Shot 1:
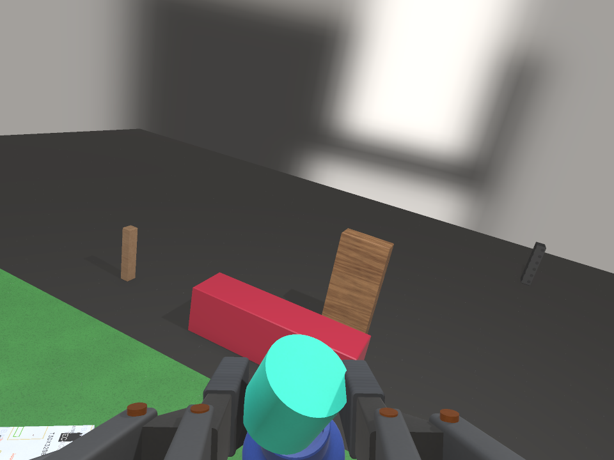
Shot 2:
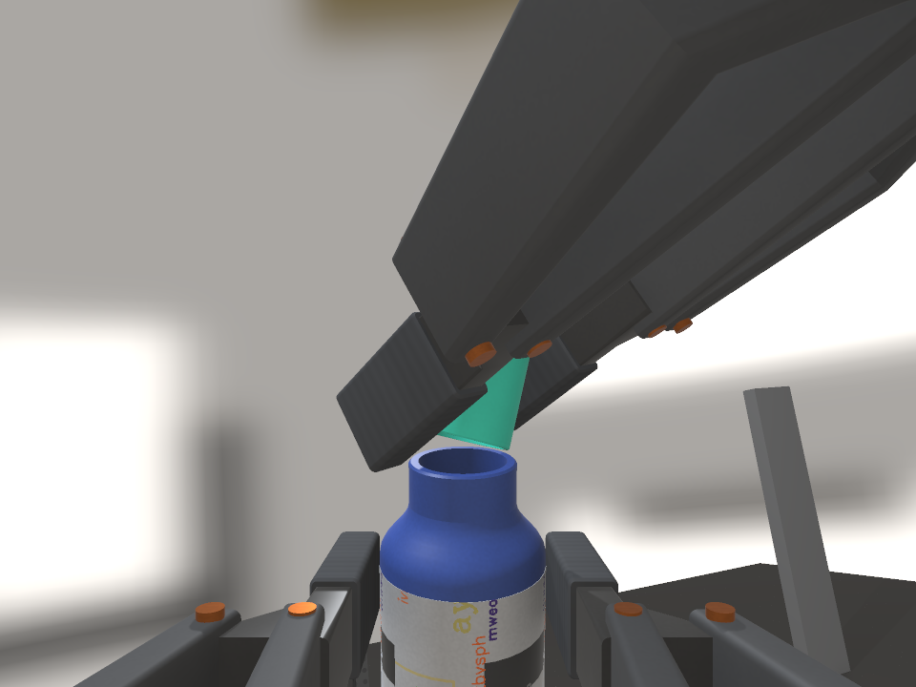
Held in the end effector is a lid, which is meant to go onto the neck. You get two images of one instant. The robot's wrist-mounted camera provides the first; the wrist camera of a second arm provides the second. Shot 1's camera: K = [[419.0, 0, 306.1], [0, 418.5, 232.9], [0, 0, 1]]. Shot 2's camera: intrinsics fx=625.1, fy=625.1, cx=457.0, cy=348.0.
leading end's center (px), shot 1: (280, 411)
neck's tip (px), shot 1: (295, 421)
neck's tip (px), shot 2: (462, 460)
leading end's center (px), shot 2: (448, 435)
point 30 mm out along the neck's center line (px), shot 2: (462, 335)
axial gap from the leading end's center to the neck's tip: 7 mm
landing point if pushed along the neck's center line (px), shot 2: (448, 465)
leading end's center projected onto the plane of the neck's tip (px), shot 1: (280, 422)
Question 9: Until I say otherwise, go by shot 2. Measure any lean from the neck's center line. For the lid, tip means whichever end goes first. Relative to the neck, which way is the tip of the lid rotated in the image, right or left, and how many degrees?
Left, 13 degrees
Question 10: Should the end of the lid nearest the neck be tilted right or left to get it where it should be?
right
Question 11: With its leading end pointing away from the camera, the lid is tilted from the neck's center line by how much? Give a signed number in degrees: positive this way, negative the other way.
-16
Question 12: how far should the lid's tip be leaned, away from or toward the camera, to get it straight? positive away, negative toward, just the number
+16°
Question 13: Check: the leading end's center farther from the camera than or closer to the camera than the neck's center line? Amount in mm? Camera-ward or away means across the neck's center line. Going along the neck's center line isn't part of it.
4 mm closer
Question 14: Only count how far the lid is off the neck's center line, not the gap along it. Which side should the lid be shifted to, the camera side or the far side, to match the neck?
The far side, 4 mm.
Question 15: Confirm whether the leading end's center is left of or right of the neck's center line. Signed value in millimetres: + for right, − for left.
-3
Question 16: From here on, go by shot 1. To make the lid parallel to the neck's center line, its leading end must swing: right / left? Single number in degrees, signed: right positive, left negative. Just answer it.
21
